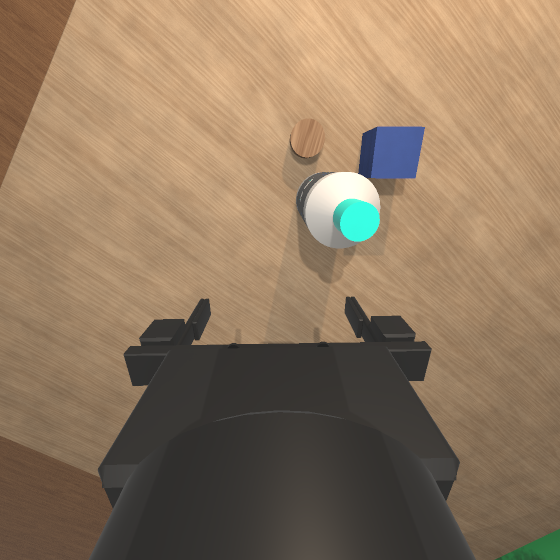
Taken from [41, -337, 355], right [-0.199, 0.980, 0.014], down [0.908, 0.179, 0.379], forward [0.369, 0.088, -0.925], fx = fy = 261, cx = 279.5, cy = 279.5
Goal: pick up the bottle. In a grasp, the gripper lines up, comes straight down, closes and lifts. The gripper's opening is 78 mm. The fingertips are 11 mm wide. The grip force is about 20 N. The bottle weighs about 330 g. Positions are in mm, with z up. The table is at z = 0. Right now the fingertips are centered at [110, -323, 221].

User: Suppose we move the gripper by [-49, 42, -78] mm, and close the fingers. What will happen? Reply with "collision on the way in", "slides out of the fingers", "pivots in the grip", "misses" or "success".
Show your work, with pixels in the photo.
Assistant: Open fingertips: [291, 216] and [389, 215]
Their height above the table: 144 mm
Way in: clear.
The fingers overlap it by 27 mm from their tips.
Width at the pads: 28 mm
Once gripped, the pads press on it head-on.
Weight: about 330 g
Center of mass: [331, 205], 1 mm horizontally from the middle of where it's gripped
The pads can hold that.
Answer: success

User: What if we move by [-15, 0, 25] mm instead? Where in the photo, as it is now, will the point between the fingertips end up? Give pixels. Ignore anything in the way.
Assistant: [284, 301]

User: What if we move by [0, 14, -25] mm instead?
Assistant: [297, 291]

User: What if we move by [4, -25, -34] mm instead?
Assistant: [240, 281]

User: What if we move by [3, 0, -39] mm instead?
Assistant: [276, 284]

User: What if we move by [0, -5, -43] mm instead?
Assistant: [270, 276]

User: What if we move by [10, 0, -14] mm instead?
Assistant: [274, 308]

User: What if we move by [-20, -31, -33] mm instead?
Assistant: [237, 248]

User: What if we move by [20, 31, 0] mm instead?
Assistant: [320, 341]
